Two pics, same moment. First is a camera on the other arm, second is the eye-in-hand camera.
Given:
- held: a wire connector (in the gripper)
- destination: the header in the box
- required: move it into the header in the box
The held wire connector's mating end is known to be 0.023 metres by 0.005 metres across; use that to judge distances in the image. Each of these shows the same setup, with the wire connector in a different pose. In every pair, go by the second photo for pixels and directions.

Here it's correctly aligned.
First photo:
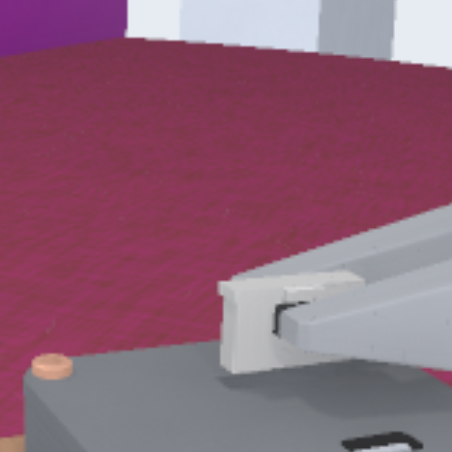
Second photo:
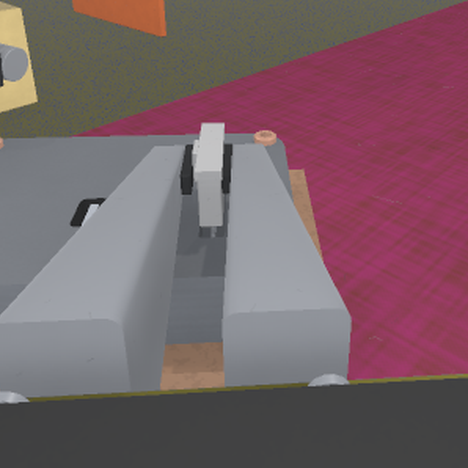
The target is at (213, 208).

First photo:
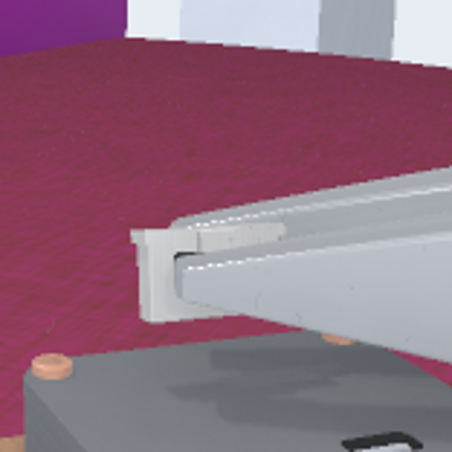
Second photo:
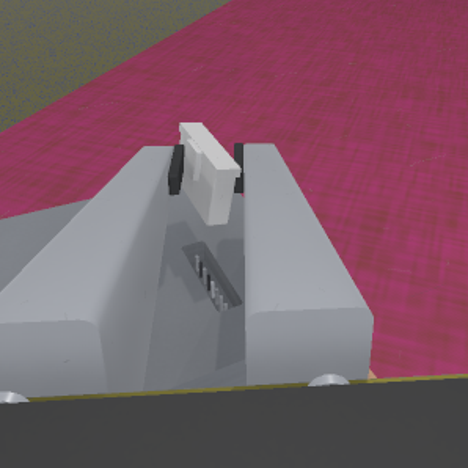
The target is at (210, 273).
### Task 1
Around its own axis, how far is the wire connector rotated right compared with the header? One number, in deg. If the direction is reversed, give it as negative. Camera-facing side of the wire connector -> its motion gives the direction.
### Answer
0
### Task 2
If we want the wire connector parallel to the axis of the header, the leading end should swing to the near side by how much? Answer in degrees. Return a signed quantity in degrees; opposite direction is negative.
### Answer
-4
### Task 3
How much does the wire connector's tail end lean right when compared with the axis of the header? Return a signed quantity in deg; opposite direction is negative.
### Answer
11
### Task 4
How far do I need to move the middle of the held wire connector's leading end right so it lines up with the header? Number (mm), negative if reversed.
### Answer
1.7
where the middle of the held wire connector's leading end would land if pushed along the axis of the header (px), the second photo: (201, 237)

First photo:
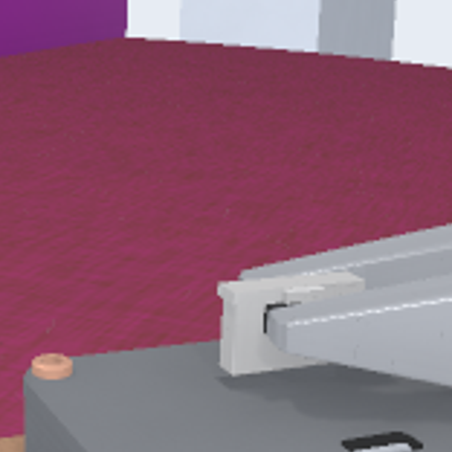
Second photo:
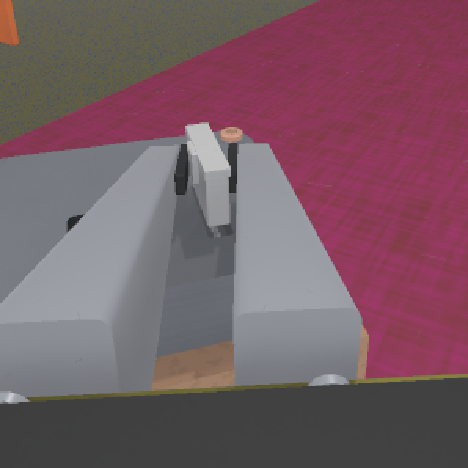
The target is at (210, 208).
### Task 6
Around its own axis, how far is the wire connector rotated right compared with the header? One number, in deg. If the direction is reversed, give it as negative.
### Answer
0
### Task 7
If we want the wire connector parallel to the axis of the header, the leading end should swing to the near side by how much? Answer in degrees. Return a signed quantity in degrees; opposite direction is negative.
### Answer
0
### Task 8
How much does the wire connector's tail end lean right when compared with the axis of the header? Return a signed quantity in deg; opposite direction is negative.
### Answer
0
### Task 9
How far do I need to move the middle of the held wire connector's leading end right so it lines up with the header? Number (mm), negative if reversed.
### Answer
0.3
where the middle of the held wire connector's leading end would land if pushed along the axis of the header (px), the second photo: (209, 208)

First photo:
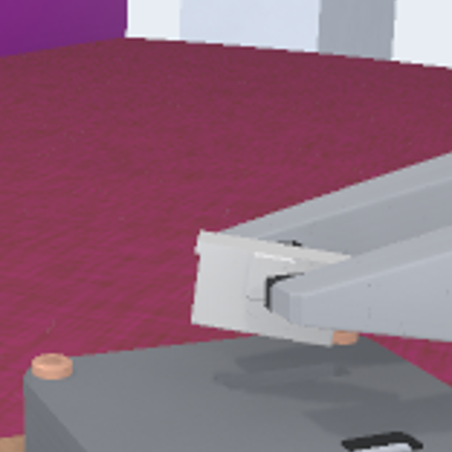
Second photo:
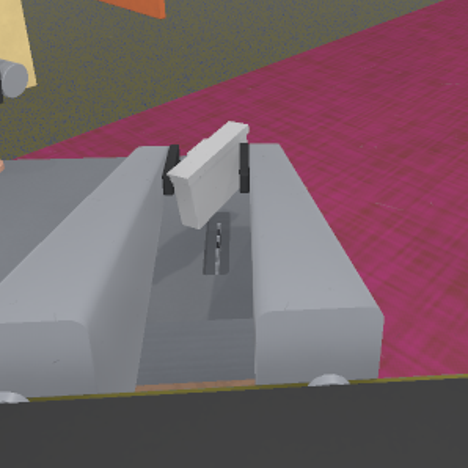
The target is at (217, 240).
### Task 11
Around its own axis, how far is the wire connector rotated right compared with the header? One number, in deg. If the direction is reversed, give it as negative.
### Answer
-32
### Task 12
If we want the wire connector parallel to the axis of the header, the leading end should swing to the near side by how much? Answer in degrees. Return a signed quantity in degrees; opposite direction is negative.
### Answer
2
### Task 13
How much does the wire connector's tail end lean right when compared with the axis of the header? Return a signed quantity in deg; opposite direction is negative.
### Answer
-6
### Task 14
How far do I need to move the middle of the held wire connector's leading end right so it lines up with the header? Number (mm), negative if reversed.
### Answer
-0.8
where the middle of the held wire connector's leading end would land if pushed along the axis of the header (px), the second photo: (220, 228)

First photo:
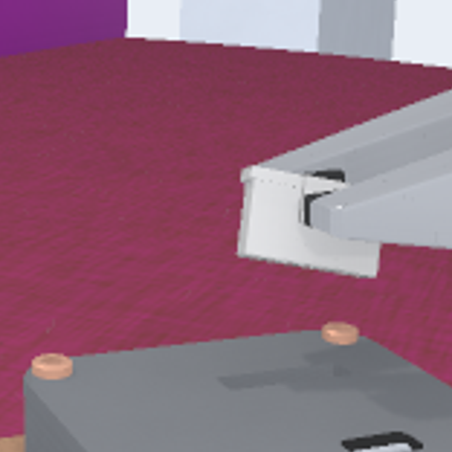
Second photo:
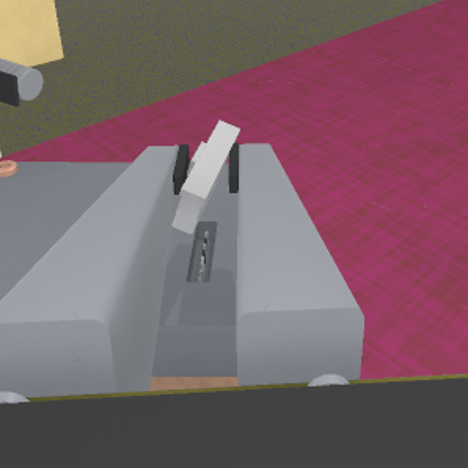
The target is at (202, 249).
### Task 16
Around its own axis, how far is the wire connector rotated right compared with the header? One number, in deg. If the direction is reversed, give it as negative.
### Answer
-13
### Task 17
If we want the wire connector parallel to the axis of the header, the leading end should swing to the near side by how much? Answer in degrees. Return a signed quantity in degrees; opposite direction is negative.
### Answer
16
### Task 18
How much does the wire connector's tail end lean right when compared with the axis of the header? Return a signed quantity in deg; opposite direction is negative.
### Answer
14
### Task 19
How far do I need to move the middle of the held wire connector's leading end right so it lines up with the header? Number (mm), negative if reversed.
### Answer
0.1
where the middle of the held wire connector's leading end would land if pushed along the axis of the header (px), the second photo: (202, 256)
